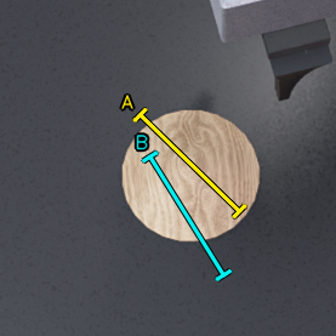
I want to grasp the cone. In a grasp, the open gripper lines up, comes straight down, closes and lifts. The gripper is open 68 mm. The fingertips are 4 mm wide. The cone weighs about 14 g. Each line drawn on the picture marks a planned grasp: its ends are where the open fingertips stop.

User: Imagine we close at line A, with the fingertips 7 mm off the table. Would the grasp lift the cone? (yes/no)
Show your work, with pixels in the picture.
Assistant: Open fingertips: (140, 114) and (239, 211)
Way in: clear.
The fingers overlap it by 12 mm from their tips.
They meet a corner or a slope.
That's too steep for friction to hold.
Answer: no
